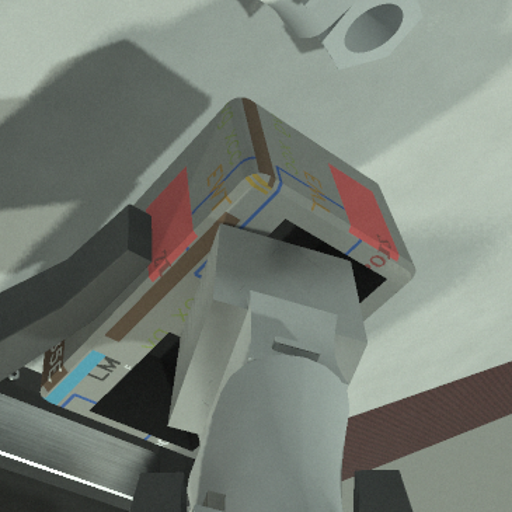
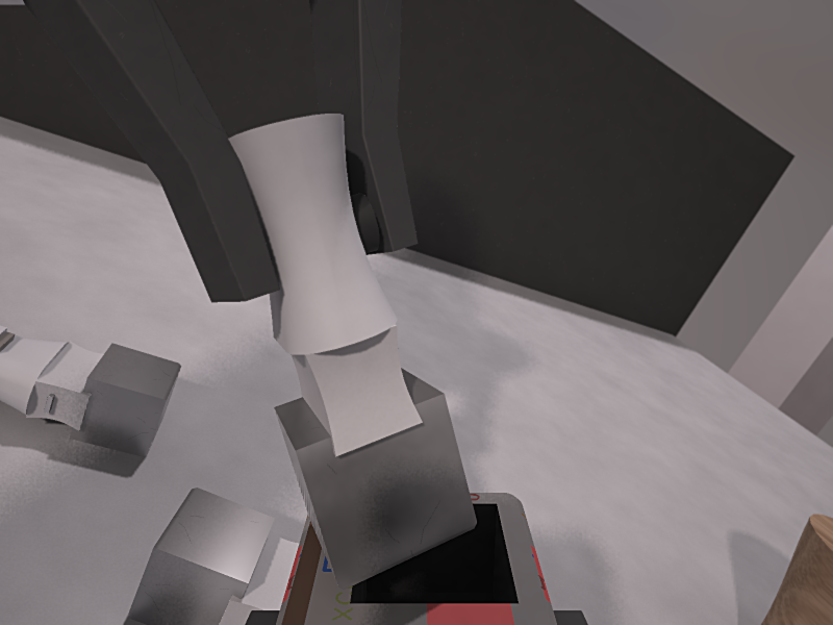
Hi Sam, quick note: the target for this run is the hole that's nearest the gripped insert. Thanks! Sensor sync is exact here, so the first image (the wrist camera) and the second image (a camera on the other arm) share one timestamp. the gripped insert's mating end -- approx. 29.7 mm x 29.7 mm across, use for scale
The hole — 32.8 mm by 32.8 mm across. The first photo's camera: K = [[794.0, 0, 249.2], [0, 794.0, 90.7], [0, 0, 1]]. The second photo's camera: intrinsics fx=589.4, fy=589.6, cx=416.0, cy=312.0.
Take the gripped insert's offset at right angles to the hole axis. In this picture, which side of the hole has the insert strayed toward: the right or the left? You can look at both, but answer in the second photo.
It has strayed toward the left.
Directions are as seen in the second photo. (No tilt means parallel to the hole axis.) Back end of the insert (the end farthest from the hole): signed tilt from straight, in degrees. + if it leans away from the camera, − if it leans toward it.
4°
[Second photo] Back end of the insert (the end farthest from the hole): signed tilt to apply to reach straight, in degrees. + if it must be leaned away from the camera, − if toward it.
-4°
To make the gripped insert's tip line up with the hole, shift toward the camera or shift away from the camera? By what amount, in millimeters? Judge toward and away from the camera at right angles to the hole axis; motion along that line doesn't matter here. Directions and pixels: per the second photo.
toward, 0.2 mm
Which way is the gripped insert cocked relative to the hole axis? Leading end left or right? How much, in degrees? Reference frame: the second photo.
right, 14°
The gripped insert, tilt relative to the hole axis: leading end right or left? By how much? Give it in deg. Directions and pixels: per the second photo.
right, 14°
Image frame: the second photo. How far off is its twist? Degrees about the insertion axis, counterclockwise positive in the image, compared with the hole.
+22
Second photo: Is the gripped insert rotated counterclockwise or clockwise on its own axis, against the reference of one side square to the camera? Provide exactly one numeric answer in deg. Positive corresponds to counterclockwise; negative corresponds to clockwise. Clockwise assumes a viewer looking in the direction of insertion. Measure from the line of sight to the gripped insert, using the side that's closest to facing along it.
10
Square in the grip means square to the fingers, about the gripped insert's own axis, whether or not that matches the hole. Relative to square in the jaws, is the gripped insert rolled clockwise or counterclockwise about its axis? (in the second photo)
clockwise
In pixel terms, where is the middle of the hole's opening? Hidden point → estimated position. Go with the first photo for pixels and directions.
(290, 294)
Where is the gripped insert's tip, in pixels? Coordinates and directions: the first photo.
(264, 295)
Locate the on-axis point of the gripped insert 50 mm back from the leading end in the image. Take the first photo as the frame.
(266, 469)
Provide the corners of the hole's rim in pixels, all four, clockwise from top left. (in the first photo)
(192, 309), (285, 218), (387, 279), (295, 360)
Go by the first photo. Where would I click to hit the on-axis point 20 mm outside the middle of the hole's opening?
(307, 363)
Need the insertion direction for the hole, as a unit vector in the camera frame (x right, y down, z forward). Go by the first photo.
[-0.13, -0.51, 0.85]
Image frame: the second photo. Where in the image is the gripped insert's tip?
(388, 526)
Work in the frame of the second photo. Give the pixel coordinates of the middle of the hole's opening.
(432, 547)
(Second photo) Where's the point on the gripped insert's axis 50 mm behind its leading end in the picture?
(326, 308)
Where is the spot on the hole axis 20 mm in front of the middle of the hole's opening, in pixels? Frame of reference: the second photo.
(432, 467)
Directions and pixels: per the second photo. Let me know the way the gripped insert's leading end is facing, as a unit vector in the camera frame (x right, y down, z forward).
[0.24, 0.95, 0.20]
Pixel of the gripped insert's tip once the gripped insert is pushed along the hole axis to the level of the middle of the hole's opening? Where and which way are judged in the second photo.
(389, 547)
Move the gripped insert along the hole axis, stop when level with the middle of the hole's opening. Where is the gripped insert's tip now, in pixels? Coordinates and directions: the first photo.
(260, 277)
